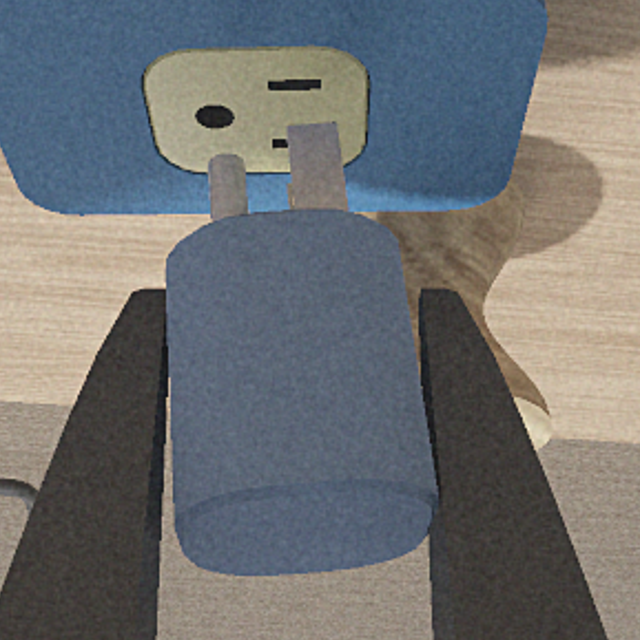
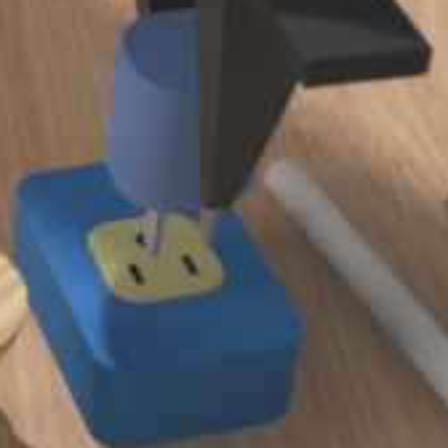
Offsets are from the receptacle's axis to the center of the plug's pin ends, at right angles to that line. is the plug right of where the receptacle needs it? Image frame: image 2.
yes
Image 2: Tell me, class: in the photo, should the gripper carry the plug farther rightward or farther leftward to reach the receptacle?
It should carry it farther leftward.
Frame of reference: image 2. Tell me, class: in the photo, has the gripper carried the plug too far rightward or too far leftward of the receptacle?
It has carried it too far rightward.
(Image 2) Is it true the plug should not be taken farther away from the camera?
No
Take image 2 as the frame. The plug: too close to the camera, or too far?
Too close
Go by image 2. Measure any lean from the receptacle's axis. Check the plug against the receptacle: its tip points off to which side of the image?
Left
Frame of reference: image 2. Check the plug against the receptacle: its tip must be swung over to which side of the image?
Right
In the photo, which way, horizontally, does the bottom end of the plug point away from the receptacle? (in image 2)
Left
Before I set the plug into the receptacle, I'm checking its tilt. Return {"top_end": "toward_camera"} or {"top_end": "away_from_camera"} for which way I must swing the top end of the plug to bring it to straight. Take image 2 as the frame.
{"top_end": "away_from_camera"}
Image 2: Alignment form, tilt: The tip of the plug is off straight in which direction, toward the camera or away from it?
The tip is off straight by 5° away from the camera.
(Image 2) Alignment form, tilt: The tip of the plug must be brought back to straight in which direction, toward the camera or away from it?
The tip must be brought back 5° toward the camera.
